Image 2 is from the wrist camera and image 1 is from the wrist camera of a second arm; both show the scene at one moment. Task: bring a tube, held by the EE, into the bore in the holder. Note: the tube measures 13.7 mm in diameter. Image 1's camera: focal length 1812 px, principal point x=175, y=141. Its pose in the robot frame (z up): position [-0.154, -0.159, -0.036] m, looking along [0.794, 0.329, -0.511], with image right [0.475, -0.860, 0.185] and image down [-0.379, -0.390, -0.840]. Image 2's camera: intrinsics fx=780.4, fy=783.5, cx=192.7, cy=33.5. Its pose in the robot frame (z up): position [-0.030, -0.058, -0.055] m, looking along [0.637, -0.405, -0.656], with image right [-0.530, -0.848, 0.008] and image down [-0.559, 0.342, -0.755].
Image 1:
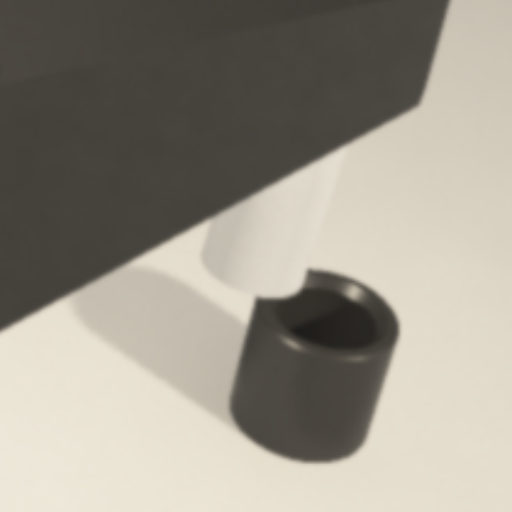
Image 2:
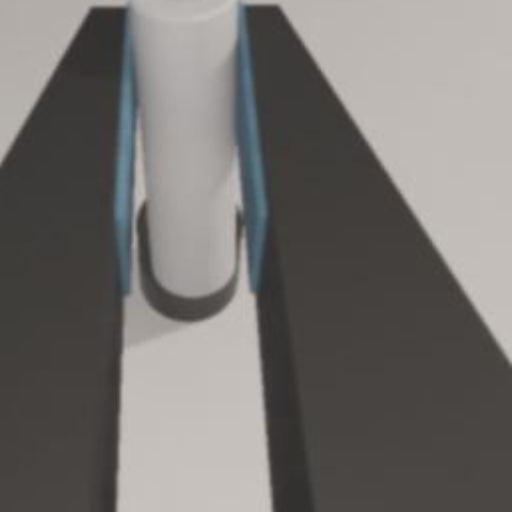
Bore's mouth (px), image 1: x=328, y=311
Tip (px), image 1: x=252, y=267
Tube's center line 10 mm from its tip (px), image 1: x=272, y=202
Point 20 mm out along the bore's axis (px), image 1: x=363, y=190
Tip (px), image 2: x=193, y=261
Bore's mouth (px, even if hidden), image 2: x=189, y=221
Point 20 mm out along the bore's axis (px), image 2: x=190, y=151
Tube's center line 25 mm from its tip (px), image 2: x=189, y=150
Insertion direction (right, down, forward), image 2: [-0.01, 0.75, 0.66]
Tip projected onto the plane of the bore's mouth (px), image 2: x=193, y=296
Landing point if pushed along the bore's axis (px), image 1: x=235, y=333

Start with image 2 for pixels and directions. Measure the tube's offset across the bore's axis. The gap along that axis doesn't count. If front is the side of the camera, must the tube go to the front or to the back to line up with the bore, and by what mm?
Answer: To the back, 15.6 mm.

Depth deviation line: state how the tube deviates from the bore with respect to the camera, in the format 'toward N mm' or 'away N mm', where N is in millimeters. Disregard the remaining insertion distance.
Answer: toward 15.6 mm

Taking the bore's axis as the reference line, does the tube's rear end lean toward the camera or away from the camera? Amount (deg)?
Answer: Away, 5.0°

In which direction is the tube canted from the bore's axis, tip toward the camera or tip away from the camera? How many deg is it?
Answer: Toward, 5.0°

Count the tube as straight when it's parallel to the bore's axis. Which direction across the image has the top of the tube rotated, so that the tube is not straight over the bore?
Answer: Left

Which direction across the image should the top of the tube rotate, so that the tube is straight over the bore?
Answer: Right

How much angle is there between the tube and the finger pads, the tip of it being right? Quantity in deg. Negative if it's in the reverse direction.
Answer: +1.9

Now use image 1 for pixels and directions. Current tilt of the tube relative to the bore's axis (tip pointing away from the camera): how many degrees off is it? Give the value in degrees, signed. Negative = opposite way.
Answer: -4.8

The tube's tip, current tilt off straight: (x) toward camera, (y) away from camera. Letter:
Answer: x
